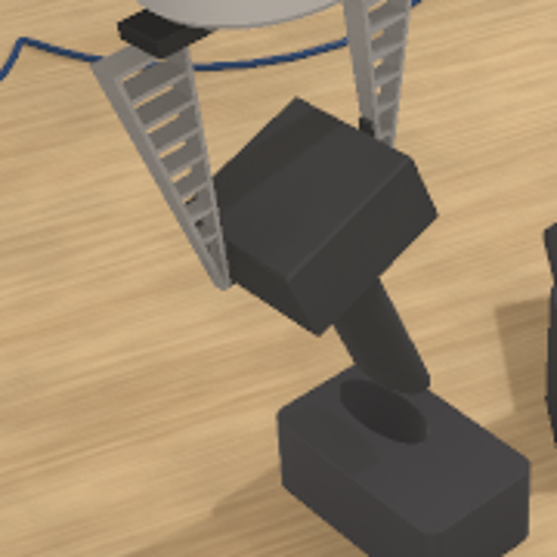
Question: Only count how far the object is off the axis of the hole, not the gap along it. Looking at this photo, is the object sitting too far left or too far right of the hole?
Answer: It's sitting too far right.

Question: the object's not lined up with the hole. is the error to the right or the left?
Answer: to the right

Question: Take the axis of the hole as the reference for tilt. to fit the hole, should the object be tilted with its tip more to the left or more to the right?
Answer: left

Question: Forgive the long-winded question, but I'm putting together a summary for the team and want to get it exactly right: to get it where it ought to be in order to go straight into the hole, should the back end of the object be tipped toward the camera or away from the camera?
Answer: Away
